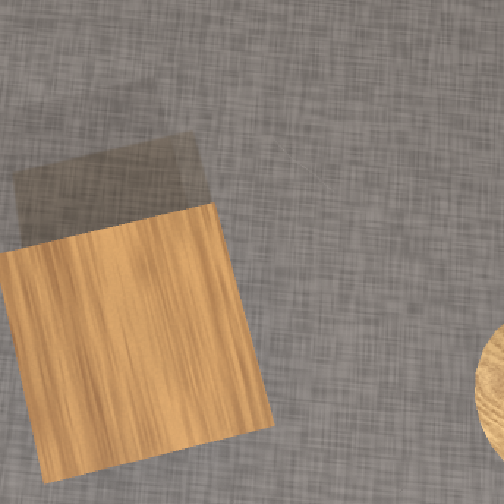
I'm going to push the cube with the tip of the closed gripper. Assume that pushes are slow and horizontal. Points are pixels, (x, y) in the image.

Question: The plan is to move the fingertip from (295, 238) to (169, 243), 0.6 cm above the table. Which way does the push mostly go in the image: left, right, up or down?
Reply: left

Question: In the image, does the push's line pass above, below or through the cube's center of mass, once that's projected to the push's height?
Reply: Above it

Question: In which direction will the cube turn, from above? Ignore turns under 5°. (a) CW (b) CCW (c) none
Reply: b
